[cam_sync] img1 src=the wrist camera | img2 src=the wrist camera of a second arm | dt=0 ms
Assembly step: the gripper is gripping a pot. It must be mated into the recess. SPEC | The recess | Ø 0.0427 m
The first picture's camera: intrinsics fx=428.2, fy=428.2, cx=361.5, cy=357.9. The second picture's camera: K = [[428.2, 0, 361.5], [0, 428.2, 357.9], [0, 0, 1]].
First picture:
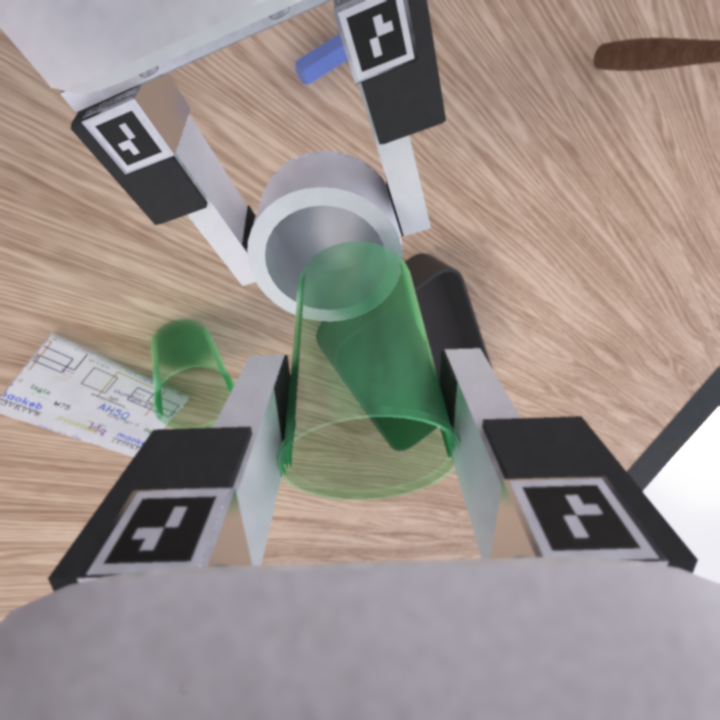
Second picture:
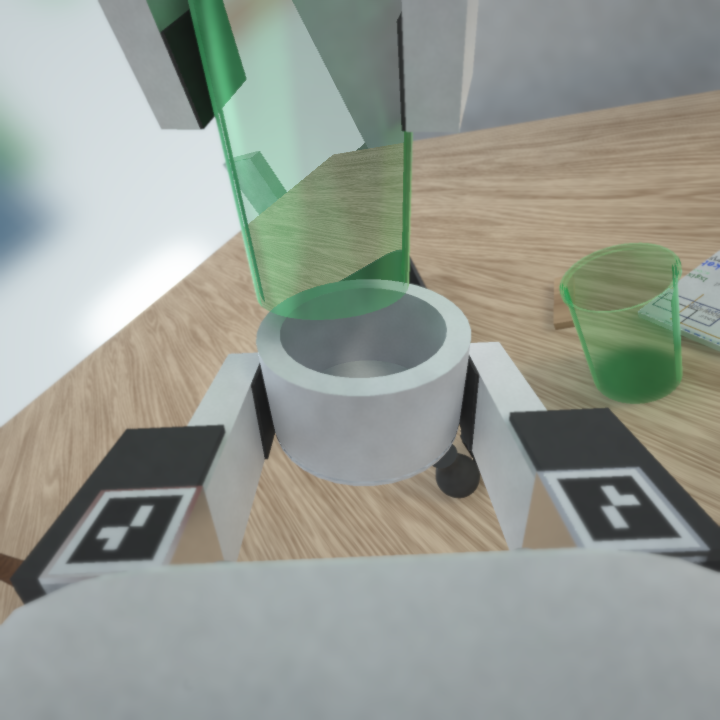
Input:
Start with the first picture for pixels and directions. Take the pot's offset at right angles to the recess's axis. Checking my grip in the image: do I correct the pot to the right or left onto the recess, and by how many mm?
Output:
Left, 10.5 mm

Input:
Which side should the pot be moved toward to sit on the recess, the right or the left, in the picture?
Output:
left

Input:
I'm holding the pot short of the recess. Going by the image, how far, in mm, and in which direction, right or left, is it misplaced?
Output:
10.5 mm, right

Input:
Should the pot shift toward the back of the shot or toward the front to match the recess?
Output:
Toward the front

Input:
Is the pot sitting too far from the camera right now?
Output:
Yes

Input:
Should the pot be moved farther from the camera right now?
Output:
No

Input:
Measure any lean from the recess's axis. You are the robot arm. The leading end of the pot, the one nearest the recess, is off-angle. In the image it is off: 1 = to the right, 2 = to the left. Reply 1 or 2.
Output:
2

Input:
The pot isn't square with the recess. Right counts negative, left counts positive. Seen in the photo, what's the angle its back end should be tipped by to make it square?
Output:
3°

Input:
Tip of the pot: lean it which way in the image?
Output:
Right

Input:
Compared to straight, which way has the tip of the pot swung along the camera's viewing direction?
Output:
Toward the camera

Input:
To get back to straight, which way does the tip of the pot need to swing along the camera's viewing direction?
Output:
Away from the camera
